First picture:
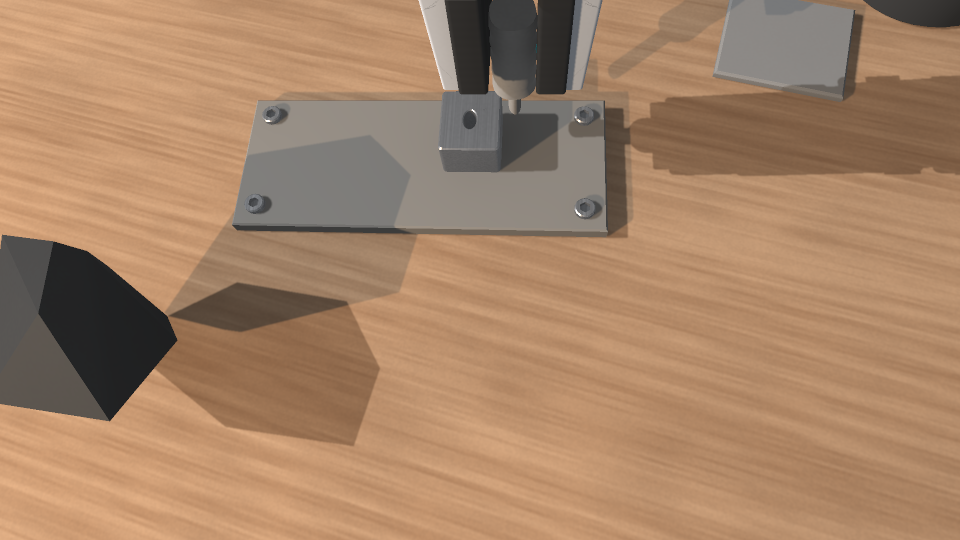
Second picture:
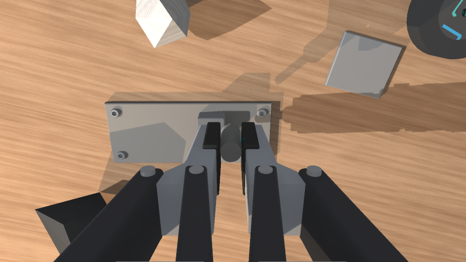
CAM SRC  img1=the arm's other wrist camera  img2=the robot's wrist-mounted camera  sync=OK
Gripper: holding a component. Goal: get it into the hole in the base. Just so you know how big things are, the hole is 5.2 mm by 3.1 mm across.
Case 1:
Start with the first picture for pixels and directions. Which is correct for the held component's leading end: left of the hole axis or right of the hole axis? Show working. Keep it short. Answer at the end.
Tip at (514, 106), hole at (470, 119)
Gap along the axis ≈ 0.2 mm
Pushed straight in, it lands at (514, 106)
Its miss has a component of 45.6 px right
Scale that way ≈ 4.17 px/mm
Offset = 45.6 / 4.17 = 10.9 mm
Final answer: right
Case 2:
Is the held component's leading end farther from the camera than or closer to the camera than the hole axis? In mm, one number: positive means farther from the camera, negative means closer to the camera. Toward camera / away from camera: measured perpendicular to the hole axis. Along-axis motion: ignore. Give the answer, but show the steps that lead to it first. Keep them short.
The first picture: tip at (514, 106), hole at (470, 119)
The second picture: tip at (230, 126), hole at (211, 133)
Let g be the gap along the axis, d the offset away from the first picture's camera, and s the offset to the right in the first picture
s ≈ 10.9 mm
In the first picture it looks 1.5 mm out along the axis: 0.56 g + 0.82 d - 0.05 s = 1.5
In the second picture it looks -4.9 mm out along the axis: 0.38 g - 0.89 d - 0.26 s = -4.9
Solving: g = 0.2 mm, d = 2.4 mm
Final answer: 2.4
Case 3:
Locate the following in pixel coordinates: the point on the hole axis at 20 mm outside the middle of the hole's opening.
(462, 64)
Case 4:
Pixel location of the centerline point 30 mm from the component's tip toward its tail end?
(512, 14)
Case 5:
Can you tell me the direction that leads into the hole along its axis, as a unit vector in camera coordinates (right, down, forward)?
[0.07, 0.35, 0.93]
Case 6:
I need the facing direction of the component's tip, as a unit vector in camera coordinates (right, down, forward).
[0.07, 0.35, 0.93]
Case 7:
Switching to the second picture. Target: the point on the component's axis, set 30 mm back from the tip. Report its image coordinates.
(230, 151)
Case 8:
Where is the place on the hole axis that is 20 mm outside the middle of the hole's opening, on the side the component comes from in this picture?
(208, 148)
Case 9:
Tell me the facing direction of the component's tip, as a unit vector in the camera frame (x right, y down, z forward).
[0.00, -0.37, 0.93]
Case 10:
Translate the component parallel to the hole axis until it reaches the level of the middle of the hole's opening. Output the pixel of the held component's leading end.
(230, 126)
